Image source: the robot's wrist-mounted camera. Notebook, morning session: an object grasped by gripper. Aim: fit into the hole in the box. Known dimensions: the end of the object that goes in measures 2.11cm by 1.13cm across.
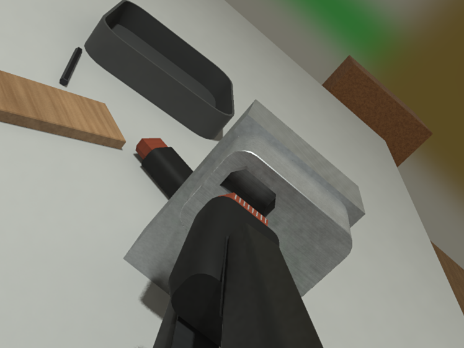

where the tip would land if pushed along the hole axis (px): (249, 188)
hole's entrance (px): (250, 192)
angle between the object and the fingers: 7°
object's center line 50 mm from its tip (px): (219, 309)
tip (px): (240, 217)
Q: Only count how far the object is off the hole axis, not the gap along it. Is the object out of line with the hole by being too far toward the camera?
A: Yes
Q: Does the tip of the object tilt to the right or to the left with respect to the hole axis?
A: left
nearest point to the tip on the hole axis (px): (242, 221)
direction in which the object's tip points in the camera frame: [0.12, -0.33, 0.94]
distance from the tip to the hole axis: 2 mm
